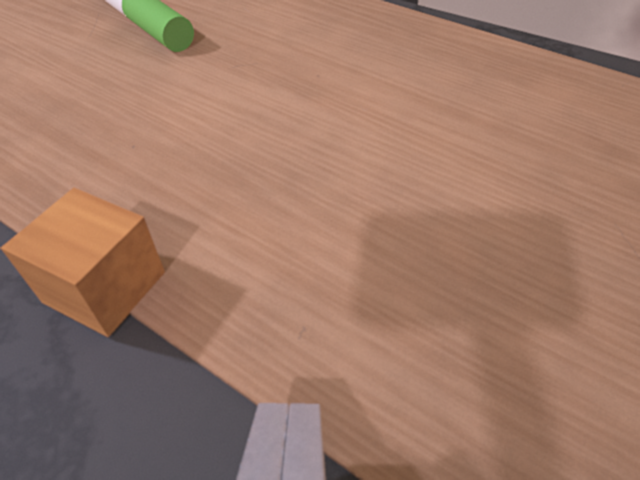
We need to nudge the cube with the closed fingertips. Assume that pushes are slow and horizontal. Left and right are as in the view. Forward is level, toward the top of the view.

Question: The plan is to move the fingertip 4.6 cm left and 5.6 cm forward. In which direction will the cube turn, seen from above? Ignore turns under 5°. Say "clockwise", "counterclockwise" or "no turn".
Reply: counterclockwise

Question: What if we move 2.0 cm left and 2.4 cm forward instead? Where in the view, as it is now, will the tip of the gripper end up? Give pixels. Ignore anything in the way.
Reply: (214, 343)
